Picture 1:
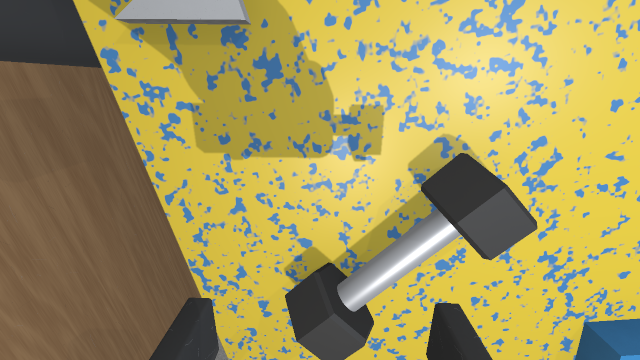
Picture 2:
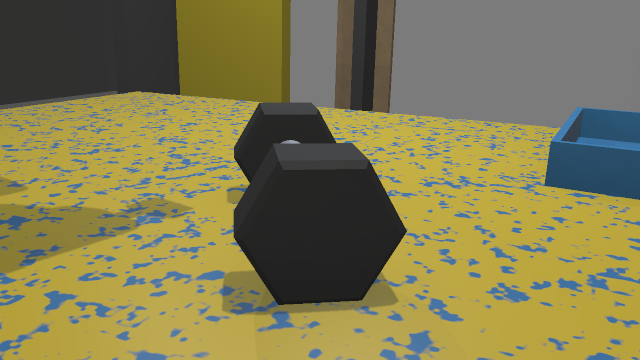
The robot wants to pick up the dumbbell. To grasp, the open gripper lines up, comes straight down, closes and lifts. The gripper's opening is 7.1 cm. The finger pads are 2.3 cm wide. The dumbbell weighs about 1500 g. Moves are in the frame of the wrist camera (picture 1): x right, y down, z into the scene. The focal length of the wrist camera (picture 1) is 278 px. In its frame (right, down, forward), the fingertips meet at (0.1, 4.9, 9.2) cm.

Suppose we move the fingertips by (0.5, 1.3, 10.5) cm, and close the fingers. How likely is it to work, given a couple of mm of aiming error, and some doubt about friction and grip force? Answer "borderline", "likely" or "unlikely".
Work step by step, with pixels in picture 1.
Open fingertips: (278, 266) and (378, 268)
Their height above the table: 4.8 cm
Way in: clear.
Between the pads: nothing. They close 0.9 cm short of it.
Answer: unlikely
